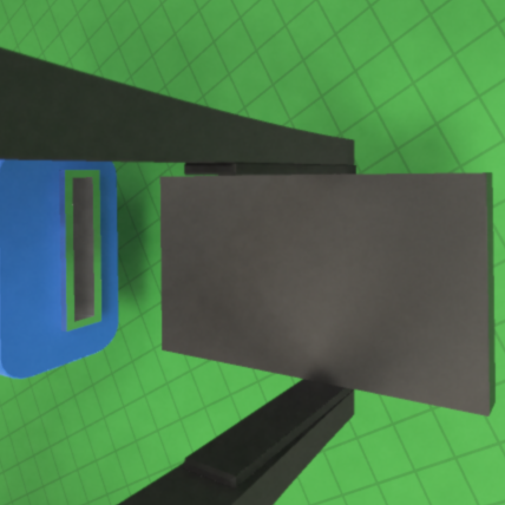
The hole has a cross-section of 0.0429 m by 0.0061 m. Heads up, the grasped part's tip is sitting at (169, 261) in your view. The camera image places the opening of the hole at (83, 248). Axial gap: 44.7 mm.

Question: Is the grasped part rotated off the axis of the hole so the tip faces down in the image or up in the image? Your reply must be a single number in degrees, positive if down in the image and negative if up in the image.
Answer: 0
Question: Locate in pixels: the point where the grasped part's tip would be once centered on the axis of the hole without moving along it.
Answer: (192, 257)
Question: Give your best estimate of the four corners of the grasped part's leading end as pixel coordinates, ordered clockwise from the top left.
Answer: (159, 176), (178, 176), (179, 342), (161, 350)
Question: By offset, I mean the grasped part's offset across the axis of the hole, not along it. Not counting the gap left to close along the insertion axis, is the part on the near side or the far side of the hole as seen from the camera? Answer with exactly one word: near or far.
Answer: near
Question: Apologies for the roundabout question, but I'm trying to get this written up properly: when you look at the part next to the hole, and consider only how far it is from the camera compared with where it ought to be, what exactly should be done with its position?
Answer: Move it farther from the camera
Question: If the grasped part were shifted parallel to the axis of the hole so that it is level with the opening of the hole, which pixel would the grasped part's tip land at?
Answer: (58, 251)
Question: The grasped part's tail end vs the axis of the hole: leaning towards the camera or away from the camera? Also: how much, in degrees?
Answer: 0°
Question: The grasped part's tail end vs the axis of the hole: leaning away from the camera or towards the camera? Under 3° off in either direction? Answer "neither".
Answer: neither
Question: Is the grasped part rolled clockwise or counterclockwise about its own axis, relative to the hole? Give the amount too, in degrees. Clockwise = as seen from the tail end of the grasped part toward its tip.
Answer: 0°
